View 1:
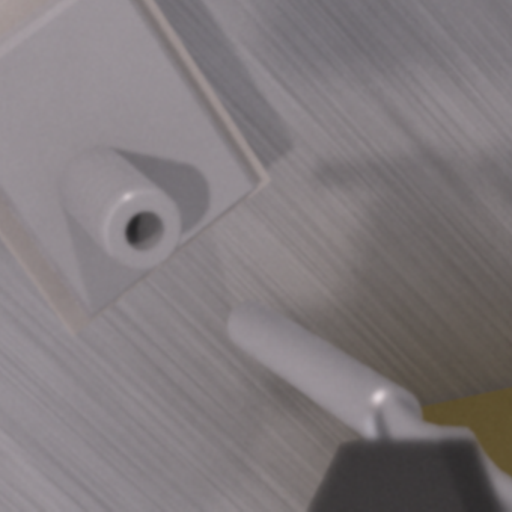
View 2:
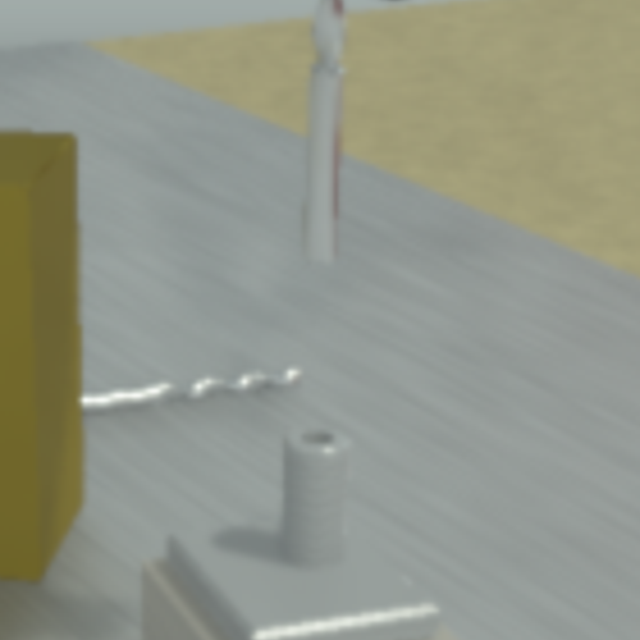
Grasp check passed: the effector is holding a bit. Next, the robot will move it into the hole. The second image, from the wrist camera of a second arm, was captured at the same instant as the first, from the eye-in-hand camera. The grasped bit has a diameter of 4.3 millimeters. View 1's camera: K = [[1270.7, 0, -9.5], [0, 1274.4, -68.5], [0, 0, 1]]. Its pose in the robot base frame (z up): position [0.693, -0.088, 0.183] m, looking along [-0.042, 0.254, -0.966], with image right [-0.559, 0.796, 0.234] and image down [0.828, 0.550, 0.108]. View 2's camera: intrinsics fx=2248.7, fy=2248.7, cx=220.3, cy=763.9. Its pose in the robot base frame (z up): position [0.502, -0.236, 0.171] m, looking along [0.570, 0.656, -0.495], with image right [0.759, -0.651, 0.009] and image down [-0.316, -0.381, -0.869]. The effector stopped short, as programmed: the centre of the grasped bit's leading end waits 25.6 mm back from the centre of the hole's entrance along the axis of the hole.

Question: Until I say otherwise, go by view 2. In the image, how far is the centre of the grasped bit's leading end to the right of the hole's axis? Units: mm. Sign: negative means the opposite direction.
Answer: -1
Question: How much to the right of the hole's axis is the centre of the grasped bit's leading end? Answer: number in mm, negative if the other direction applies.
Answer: -1
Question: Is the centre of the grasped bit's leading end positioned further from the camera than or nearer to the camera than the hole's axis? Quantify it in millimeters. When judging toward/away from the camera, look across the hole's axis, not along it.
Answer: 0 mm
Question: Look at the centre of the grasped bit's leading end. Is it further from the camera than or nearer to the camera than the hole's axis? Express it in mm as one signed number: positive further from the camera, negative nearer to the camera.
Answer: 0
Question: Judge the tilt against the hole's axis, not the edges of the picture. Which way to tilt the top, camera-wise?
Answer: Away from the camera.
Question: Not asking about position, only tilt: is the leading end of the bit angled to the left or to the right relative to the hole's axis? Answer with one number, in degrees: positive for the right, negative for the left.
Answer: -1
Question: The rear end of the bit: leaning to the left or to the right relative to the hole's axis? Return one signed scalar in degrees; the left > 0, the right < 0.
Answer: -1
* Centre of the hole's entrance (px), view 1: (144, 231)
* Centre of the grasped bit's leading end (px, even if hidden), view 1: (248, 323)
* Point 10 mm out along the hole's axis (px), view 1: (178, 263)
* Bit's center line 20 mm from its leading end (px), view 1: (352, 392)
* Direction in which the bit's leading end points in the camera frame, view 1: [-0.19, 0.04, 0.98]
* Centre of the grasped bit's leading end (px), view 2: (319, 258)
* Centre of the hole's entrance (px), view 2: (317, 437)
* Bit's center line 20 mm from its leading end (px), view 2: (325, 115)
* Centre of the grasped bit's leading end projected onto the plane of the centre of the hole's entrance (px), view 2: (313, 438)
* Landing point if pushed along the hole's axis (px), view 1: (148, 228)
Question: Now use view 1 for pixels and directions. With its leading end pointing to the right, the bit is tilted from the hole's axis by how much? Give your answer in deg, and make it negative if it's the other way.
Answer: 2
